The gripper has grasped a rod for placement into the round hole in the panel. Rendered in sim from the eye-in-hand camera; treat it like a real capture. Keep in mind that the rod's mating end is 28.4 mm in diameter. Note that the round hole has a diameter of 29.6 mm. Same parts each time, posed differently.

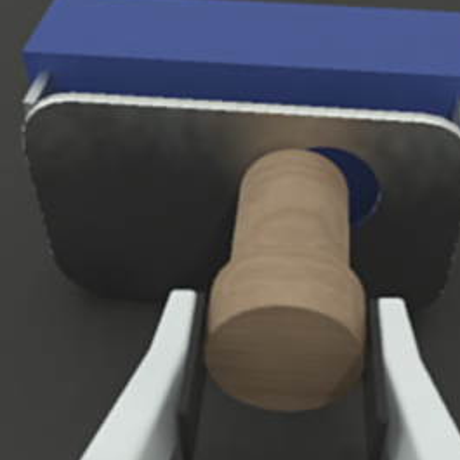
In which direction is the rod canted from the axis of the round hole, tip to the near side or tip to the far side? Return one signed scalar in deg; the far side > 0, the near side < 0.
1

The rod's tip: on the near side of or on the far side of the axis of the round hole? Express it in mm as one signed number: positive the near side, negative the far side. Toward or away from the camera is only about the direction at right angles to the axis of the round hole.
-0.7

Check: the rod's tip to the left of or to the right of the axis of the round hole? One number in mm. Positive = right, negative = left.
-7.8
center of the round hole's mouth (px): (323, 194)

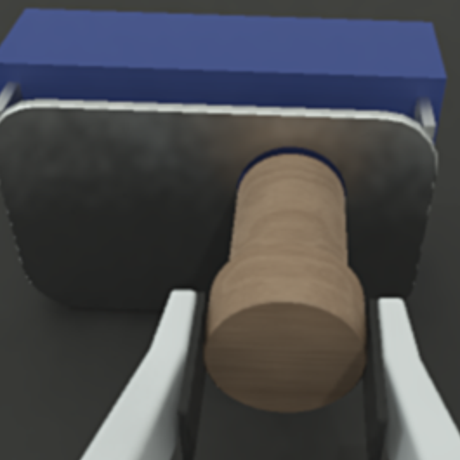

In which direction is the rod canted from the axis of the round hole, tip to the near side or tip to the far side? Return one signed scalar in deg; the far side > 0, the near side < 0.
0

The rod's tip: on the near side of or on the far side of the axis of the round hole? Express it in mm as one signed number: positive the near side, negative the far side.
0.0

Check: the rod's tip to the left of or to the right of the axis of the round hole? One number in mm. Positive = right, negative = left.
0.0
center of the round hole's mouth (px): (291, 194)
